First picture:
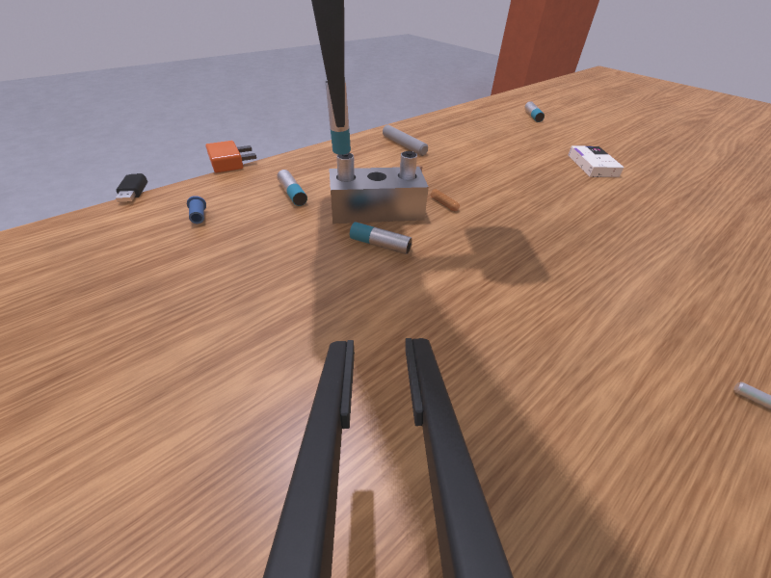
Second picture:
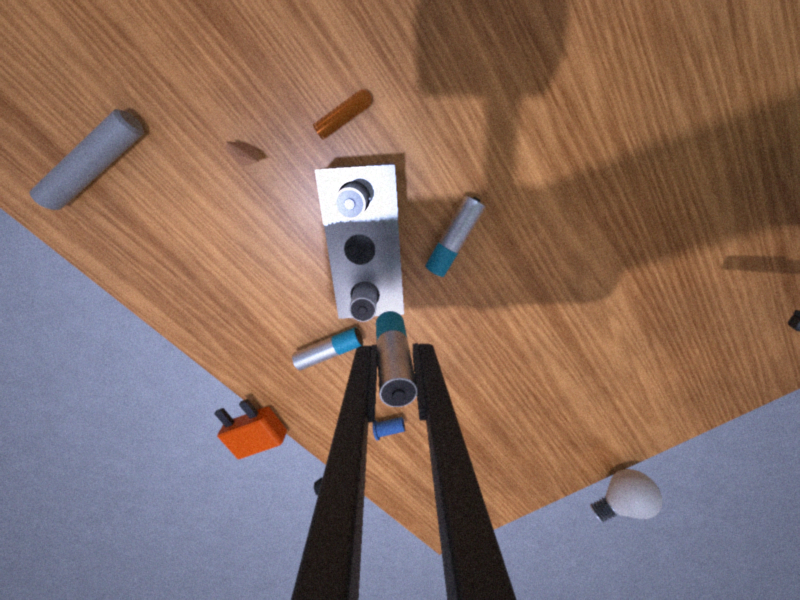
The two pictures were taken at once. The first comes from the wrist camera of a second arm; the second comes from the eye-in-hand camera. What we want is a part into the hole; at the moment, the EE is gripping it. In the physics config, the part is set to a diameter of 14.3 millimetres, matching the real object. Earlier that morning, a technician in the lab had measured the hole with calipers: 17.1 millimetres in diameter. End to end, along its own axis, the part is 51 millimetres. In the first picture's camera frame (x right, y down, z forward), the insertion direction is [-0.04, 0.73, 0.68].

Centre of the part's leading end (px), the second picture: [389, 323]
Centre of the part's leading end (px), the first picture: [341, 150]

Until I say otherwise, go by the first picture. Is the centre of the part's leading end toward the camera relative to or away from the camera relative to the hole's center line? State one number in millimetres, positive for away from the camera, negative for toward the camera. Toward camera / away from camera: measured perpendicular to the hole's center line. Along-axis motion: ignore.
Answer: -17

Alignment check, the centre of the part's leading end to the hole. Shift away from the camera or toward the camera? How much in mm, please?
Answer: Away, 17 mm
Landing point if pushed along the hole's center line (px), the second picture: [389, 298]
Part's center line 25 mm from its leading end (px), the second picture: [393, 352]
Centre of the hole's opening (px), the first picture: [377, 176]
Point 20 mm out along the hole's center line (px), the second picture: [356, 261]

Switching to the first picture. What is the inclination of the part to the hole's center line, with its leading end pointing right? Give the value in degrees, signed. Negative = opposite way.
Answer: 3
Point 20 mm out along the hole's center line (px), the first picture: [377, 154]
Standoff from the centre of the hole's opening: 29 mm

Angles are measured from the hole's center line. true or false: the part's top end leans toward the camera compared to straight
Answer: true

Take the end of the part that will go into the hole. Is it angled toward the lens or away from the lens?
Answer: Away from the lens
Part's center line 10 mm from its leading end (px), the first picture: [340, 138]
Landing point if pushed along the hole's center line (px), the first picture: [343, 185]
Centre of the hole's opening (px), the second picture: [359, 249]
